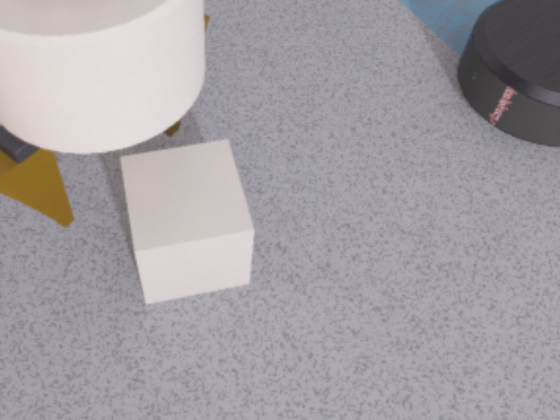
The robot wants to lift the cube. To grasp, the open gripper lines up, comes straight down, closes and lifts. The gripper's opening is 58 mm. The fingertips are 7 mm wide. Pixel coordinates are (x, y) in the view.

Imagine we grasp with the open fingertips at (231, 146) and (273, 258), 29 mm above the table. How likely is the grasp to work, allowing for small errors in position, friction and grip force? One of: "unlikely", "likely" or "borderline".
unlikely
